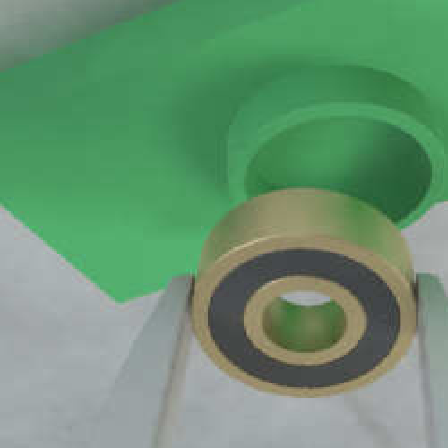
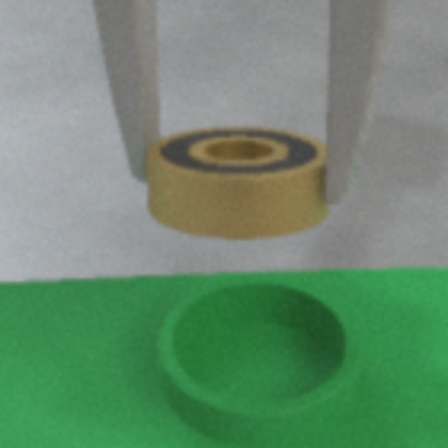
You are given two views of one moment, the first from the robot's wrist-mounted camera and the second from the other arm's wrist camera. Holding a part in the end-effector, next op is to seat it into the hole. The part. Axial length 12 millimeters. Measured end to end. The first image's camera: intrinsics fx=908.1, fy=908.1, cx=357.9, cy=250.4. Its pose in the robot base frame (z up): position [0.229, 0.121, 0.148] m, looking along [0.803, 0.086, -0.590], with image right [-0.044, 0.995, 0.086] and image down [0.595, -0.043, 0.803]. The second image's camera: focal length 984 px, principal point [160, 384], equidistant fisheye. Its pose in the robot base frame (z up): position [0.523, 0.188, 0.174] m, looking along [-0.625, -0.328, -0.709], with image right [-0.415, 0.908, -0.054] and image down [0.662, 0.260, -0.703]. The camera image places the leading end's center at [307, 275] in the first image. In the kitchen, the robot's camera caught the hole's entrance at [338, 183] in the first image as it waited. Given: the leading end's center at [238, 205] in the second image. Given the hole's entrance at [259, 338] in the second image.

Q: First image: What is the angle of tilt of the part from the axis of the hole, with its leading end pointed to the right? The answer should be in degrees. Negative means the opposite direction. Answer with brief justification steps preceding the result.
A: Leading end at [307, 275]
10 mm back along its center line: [304, 313]
If it were straight, that would be at [310, 322]
The difference has a component of 4.1 px to the left
At about 5.82 px/mm, that's 4.1 / 5.82 = 0.7 mm
Its back end leans asin(0.7 / 10) = 4° that way, so its leading end points to the right
Answer: 4
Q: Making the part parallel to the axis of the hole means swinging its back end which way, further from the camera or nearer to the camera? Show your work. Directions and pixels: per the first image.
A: Leading end at [307, 275]
10 mm back along its center line: [304, 313]
If it were straight, that would be at [310, 322]
The difference has a component of 7.8 px nearer to the camera
At about 3.11 px/mm, that's 7.8 / 3.11 = 2.5 mm
Its back end leans asin(2.5 / 10) = 14° that way, so its leading end points further from the camera
Answer: further
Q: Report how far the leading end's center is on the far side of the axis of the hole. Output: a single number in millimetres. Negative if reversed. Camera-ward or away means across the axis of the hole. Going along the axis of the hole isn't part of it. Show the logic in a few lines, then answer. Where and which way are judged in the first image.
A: The first image: leading end at [307, 275], hole at [338, 183]
The second image: leading end at [238, 205], hole at [259, 338]
Let g be the gap along the axis, d the offset away from the first image's camera, and s the offset to the right in the first image
s ≈ -7.5 mm
In the first image it looks 15.9 mm out along the axis: 0.76 g + 0.65 d + 0.02 s = 15.9
In the second image it looks 28.0 mm out along the axis: 0.74 g - 0.65 d - 0.19 s = 28.0
Solving: g = 28.4 mm, d = -8.5 mm
Answer: -8.5
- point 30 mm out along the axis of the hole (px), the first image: [350, 305]
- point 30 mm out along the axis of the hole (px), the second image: [261, 229]
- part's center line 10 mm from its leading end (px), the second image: [238, 160]
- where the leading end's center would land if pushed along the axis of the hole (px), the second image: [239, 307]
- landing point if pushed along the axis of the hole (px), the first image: [299, 157]
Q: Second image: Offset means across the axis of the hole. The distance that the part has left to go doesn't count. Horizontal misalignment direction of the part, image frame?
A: left
